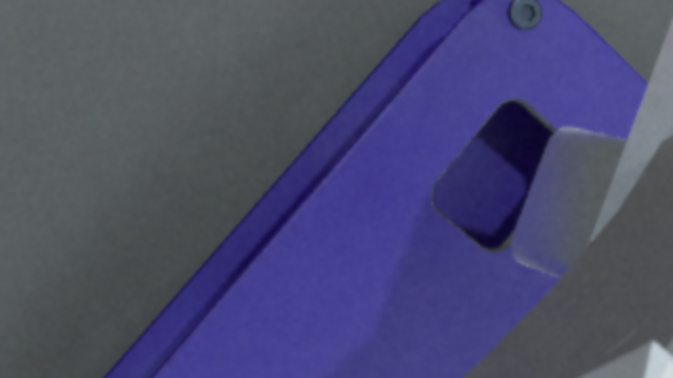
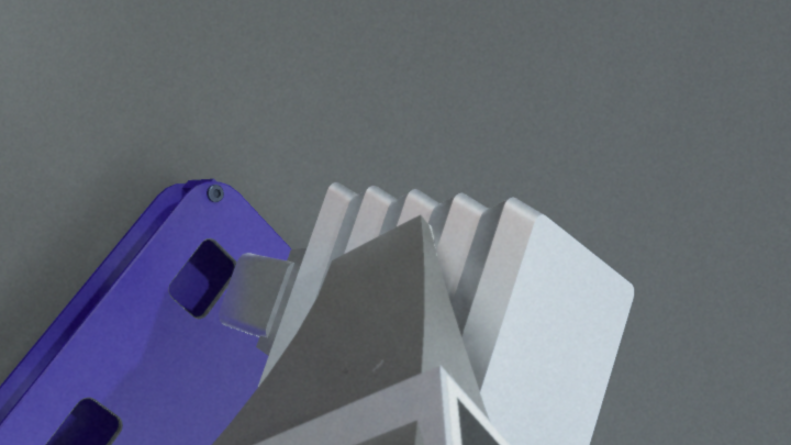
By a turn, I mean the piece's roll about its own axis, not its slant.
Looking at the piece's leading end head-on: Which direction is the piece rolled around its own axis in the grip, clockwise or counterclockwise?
Clockwise
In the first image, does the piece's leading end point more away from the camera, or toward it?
Away
